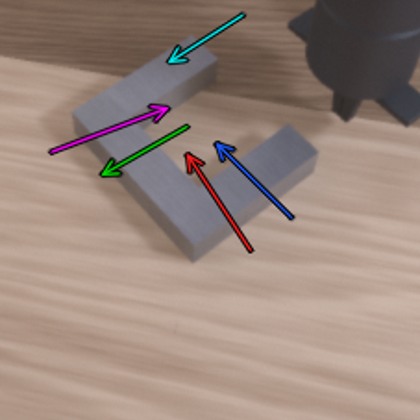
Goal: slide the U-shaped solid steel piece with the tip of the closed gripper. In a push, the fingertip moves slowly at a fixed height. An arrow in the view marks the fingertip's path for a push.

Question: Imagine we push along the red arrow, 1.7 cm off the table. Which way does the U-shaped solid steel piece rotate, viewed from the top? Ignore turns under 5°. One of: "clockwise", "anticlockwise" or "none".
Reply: none
